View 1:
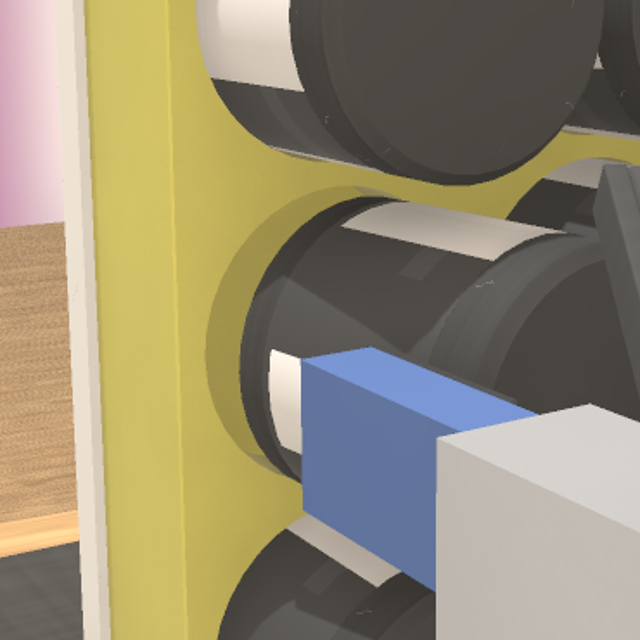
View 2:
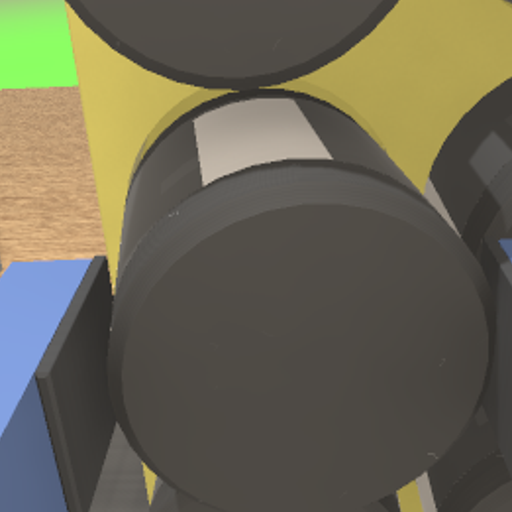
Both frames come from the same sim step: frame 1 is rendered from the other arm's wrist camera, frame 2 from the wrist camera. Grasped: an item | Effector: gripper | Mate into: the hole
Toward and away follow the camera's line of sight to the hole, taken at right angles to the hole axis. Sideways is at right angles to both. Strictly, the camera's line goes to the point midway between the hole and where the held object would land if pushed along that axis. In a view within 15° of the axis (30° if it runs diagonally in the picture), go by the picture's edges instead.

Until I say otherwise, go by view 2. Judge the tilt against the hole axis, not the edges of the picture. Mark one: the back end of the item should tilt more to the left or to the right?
left
